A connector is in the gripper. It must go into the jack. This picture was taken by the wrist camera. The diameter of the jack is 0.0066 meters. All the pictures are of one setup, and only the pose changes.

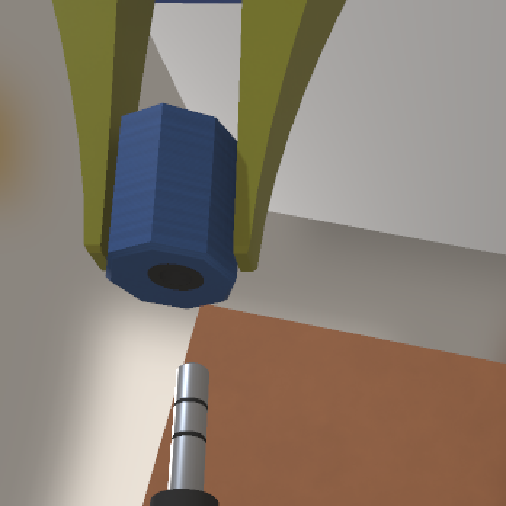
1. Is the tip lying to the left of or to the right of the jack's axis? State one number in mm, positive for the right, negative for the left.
4.7
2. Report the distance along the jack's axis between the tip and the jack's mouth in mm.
20.2 mm

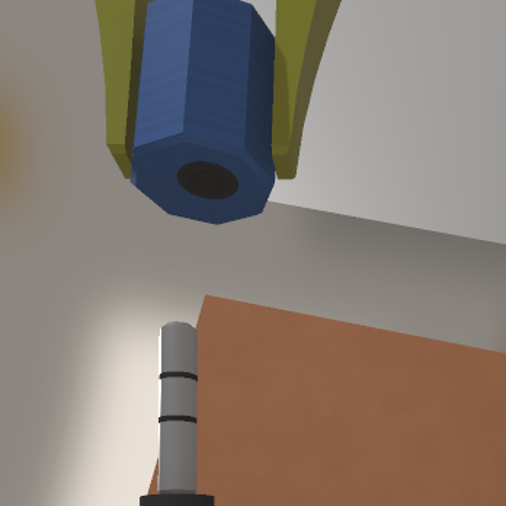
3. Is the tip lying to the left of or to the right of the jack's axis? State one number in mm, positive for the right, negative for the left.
-3.2
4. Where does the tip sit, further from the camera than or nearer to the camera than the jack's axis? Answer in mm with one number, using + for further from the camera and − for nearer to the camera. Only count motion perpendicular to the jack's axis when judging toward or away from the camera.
-1.3
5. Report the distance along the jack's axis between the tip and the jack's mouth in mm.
30.5 mm

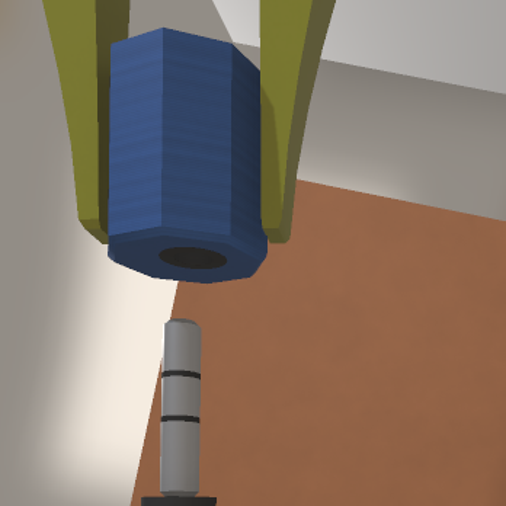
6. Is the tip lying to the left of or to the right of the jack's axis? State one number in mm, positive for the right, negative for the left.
-1.7
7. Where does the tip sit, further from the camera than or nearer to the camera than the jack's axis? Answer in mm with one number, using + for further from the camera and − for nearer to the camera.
1.4
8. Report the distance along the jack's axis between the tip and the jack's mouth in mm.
10.7 mm

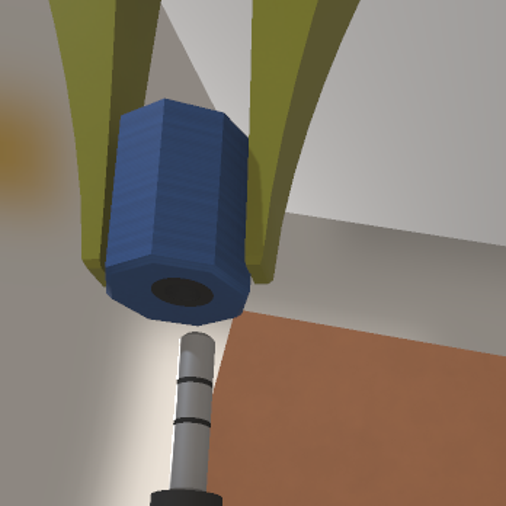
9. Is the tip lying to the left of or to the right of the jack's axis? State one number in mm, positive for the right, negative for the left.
3.3
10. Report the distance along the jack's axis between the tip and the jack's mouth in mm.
8.9 mm

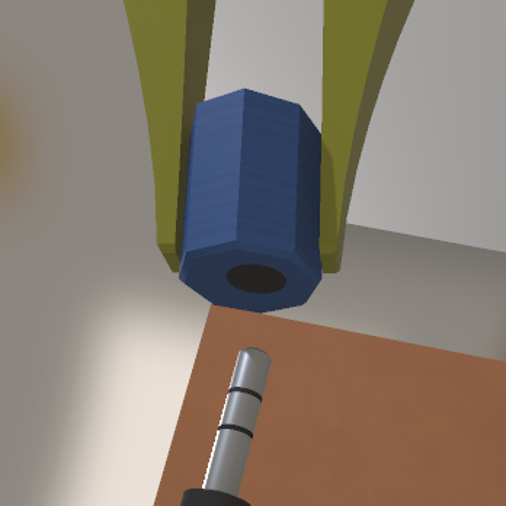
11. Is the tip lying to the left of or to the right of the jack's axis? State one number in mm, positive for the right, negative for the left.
0.6
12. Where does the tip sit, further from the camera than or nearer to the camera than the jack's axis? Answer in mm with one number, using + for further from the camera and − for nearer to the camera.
4.0
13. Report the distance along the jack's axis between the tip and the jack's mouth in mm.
13.3 mm

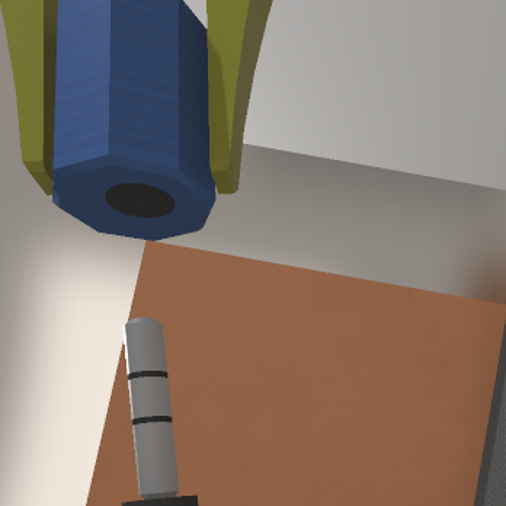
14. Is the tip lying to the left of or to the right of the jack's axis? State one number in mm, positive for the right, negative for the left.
0.5
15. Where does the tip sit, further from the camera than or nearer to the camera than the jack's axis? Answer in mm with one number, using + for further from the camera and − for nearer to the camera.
1.7
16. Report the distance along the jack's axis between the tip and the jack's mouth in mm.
20.7 mm

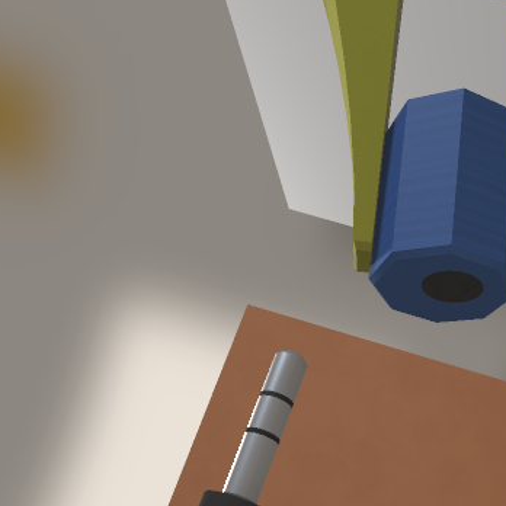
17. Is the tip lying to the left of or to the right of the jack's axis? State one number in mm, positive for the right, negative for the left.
-27.8
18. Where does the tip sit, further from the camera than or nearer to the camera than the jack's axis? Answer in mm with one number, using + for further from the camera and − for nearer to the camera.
10.6
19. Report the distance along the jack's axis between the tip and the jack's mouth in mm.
12.5 mm

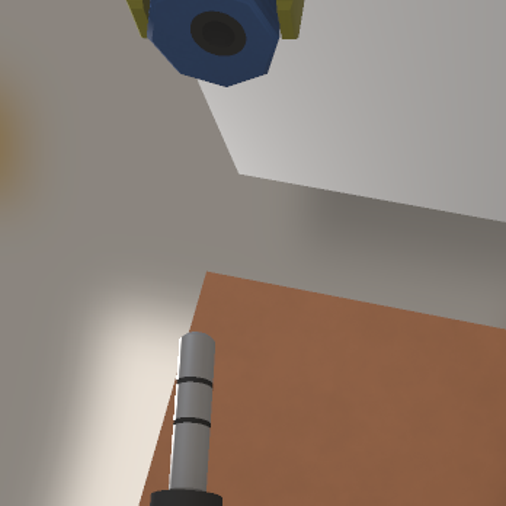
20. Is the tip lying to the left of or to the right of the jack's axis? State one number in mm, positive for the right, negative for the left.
0.0
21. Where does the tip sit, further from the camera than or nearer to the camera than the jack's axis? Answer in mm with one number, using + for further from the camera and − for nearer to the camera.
0.0
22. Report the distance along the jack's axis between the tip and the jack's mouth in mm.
67.0 mm
